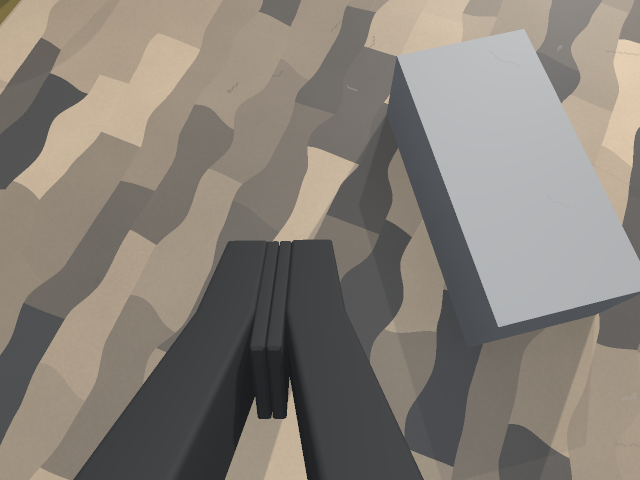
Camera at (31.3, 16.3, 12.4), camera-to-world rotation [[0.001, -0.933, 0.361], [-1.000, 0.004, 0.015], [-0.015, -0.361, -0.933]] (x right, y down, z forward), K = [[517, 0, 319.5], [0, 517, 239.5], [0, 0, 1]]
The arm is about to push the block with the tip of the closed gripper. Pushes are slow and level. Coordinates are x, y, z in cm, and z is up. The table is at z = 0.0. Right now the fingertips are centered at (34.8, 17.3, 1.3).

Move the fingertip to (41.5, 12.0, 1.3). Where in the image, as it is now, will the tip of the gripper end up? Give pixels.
(484, 37)

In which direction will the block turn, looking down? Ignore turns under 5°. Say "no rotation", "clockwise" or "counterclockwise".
clockwise

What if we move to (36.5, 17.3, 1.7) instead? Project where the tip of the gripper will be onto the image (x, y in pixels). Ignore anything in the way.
(282, 198)

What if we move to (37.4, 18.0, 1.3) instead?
(254, 171)
